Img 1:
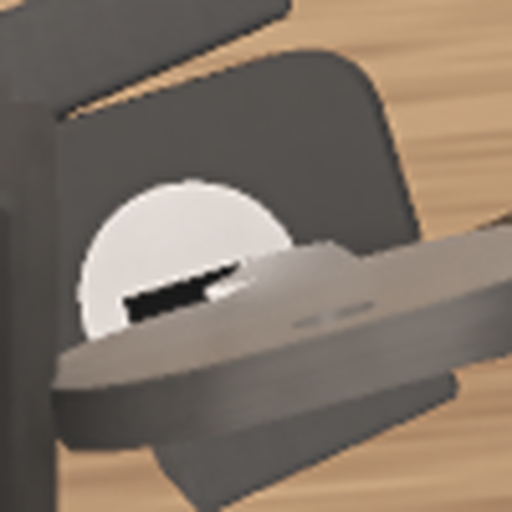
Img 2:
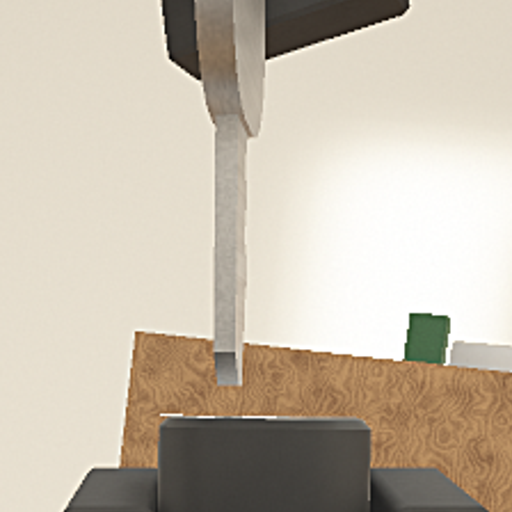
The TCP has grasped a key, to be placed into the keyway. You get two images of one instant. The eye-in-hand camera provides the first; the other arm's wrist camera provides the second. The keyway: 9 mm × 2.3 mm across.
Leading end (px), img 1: (264, 271)
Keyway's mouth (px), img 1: (192, 294)
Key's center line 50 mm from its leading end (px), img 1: (356, 360)
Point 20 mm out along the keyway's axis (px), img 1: (198, 327)
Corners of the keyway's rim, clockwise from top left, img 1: (121, 298), (252, 257), (262, 290), (132, 331)
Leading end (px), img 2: (230, 385)
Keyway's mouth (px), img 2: (231, 416)
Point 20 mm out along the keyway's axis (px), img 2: (234, 210)
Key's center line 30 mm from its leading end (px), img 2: (234, 50)
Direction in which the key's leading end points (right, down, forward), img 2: [-0.01, 0.99, 0.13]
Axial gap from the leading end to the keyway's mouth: 0.3 cm
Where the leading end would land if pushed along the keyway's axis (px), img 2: (229, 417)
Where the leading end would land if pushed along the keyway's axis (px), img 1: (262, 267)

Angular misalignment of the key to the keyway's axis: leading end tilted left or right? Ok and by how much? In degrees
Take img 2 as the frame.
Right, 0.2°

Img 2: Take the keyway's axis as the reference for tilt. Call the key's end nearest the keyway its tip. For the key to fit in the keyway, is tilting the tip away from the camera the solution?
No

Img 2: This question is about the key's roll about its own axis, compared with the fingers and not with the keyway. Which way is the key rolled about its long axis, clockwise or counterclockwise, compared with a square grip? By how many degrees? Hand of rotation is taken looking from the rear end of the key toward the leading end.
Counterclockwise, 16.1°

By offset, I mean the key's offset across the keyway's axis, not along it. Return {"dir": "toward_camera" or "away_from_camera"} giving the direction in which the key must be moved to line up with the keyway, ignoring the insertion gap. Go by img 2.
{"dir": "away_from_camera"}

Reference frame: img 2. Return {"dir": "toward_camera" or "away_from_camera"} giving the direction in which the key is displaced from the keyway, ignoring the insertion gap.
{"dir": "toward_camera"}

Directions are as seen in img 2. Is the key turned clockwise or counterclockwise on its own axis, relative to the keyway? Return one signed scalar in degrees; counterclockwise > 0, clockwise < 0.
-1.8

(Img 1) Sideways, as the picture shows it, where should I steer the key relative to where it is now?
Further left

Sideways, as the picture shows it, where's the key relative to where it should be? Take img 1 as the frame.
Too far right
